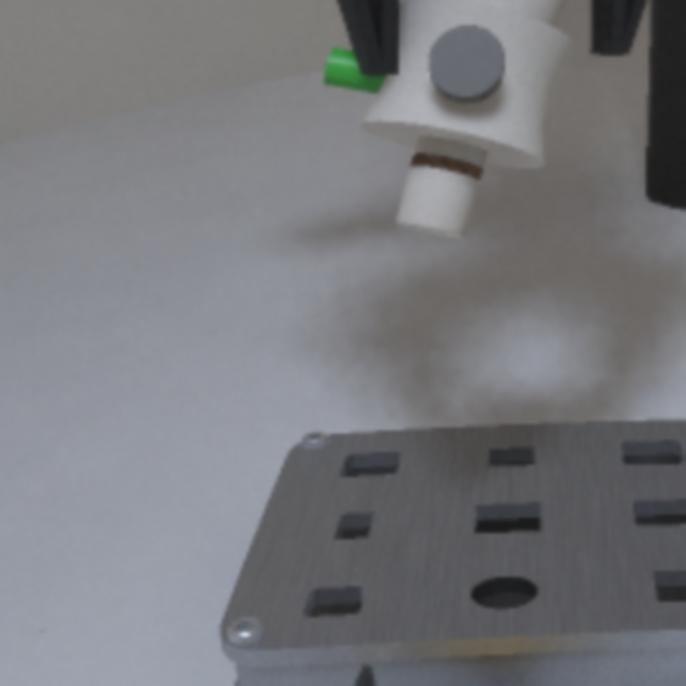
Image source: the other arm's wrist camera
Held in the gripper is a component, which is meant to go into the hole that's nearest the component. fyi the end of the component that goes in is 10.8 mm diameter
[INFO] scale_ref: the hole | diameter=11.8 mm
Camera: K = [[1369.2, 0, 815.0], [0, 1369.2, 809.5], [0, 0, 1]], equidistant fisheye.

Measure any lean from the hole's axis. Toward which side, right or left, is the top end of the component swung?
right

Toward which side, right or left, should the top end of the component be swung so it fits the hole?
left

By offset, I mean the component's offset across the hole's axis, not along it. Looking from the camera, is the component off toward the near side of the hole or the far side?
Near side

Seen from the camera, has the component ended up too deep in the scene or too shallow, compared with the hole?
Too shallow

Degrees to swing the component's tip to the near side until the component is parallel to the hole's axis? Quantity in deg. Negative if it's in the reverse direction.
-19

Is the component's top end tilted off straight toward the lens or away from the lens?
Away from the lens, 19 degrees.
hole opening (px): [504, 592]
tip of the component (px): [430, 230]
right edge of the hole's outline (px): [538, 589]
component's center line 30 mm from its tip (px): [481, 42]
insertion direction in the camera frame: [-0.07, 0.79, 0.61]
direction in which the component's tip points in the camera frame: [-0.25, 0.93, 0.26]
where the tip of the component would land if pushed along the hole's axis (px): [452, 609]
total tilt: 24°
